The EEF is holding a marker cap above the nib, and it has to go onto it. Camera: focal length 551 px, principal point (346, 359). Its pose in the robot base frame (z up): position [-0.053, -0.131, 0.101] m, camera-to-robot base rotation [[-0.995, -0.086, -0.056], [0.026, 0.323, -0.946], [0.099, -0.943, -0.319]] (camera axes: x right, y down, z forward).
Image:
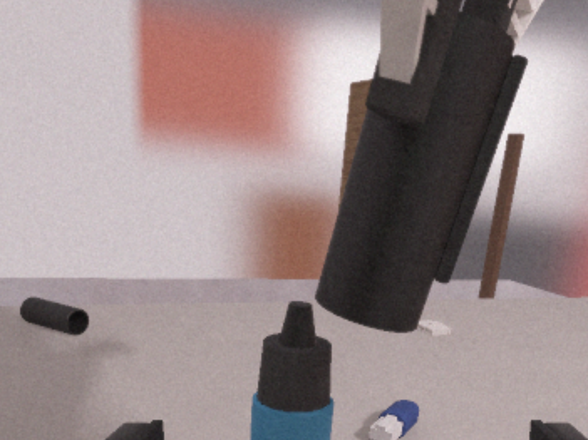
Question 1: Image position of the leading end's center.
(365, 312)
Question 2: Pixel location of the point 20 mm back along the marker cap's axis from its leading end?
(400, 201)
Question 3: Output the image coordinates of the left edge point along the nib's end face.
(288, 302)
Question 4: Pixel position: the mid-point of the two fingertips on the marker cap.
(421, 133)
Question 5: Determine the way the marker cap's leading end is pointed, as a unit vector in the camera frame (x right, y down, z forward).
[-0.28, 0.90, 0.33]
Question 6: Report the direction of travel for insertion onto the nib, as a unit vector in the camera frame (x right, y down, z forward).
[-0.10, 0.94, 0.32]
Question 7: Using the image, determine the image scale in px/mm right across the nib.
5.1
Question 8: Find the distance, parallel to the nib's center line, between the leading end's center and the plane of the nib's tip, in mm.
2 mm
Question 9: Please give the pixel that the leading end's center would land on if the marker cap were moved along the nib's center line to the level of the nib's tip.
(364, 323)
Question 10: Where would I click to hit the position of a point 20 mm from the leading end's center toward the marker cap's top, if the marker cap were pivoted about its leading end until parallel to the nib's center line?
(378, 197)
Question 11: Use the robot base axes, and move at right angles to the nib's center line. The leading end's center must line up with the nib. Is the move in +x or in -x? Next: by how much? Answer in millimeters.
12 mm +x
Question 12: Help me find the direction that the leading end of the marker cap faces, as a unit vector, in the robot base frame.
[0.18, -0.03, -0.98]
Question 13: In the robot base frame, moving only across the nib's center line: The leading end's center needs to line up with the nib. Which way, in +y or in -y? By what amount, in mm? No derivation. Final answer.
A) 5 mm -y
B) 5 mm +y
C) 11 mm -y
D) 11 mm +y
C
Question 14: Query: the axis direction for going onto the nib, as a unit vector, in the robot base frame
[0.00, 0.00, -1.00]
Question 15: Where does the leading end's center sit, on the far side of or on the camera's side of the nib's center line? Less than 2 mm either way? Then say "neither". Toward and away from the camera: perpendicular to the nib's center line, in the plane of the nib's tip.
Camera's side
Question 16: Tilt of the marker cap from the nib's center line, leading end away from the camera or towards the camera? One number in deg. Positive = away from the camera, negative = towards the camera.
1
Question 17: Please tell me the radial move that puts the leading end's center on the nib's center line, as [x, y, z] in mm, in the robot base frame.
[12.2, -10.6, 0.0]
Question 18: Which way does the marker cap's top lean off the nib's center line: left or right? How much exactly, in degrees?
11° right
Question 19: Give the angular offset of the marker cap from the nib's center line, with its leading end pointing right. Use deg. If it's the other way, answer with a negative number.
-11
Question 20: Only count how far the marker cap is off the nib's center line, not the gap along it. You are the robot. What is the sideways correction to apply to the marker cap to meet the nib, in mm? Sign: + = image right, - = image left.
-12 mm
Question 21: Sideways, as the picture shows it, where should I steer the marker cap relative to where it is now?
Further left
